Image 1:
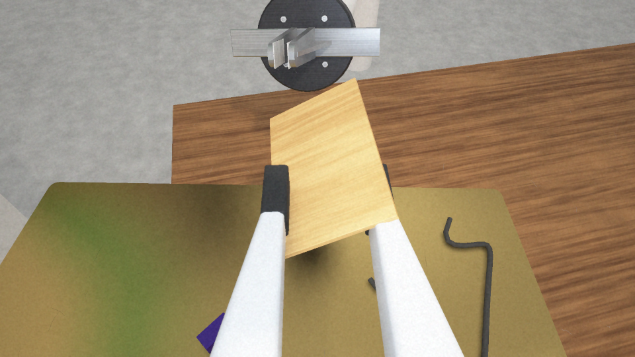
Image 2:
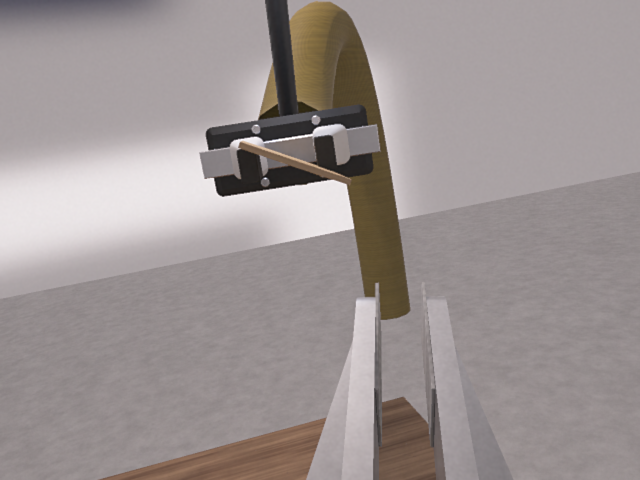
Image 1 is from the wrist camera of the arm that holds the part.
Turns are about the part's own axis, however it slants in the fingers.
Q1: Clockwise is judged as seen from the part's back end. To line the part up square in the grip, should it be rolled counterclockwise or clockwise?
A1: Clockwise

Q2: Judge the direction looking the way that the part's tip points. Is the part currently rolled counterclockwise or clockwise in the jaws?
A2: Counterclockwise
